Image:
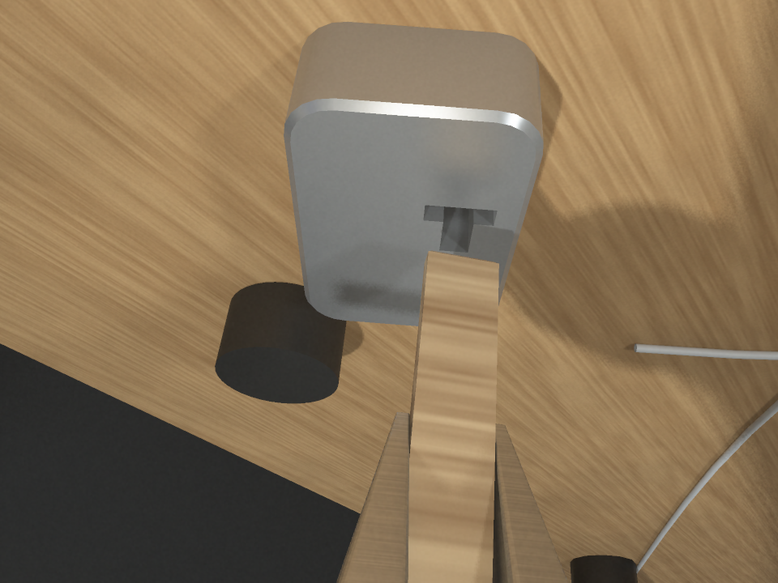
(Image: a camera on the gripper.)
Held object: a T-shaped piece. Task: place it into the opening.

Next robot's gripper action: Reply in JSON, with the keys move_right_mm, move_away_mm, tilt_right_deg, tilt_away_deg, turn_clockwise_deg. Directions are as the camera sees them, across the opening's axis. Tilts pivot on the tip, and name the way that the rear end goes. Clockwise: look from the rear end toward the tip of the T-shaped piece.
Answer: {"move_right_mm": 0.0, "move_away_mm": -0.2, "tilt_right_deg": 2, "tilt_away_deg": 0, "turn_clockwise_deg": -7}

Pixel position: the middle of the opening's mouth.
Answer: (457, 230)

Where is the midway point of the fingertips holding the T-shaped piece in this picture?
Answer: (442, 436)

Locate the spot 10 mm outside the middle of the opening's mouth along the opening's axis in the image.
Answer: (456, 263)

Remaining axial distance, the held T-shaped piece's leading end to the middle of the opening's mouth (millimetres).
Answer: 13 mm

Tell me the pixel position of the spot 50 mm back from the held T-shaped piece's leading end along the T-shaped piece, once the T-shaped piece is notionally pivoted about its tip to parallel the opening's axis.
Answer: (449, 483)

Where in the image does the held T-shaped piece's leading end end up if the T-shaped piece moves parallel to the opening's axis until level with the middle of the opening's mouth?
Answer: (457, 231)
